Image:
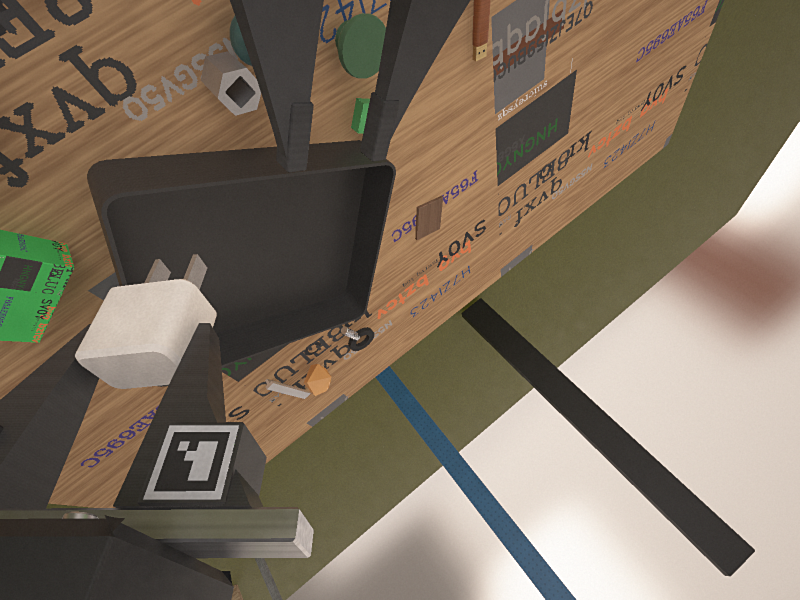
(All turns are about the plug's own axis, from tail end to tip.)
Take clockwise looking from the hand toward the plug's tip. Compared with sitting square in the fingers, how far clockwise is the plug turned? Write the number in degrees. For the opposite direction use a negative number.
-8

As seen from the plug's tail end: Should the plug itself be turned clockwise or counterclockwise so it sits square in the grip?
clockwise

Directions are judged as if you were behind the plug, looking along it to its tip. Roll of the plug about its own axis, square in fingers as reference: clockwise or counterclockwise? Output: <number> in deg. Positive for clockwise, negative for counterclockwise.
-8

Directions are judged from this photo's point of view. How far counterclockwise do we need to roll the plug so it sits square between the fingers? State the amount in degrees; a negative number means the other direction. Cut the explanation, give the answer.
-8
